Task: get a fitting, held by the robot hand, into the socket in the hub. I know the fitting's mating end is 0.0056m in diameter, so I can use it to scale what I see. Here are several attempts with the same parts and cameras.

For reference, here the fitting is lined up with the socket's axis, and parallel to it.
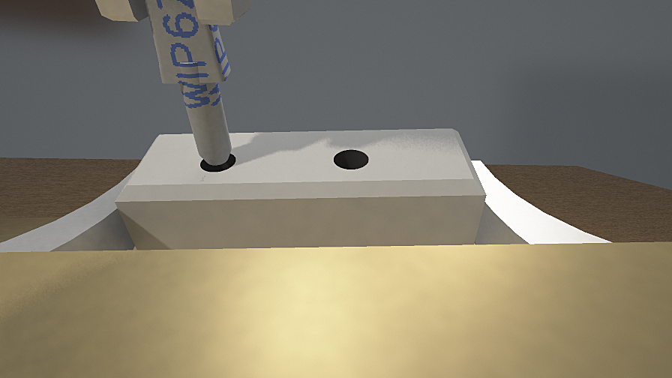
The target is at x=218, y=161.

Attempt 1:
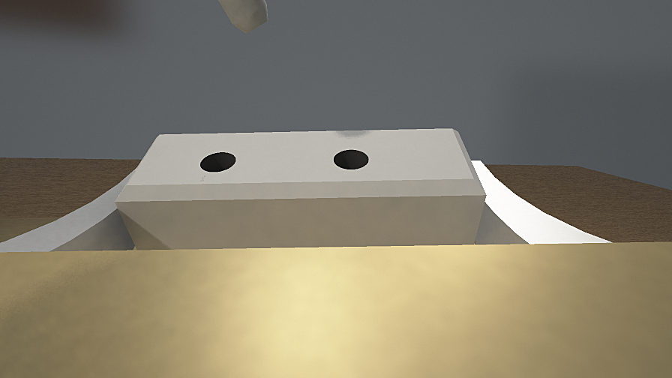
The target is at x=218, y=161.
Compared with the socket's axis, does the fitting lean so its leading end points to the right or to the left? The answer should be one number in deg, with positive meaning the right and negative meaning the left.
22
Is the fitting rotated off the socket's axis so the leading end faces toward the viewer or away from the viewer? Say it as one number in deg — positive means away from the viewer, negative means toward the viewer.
-18
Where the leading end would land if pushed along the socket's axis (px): x=275, y=158
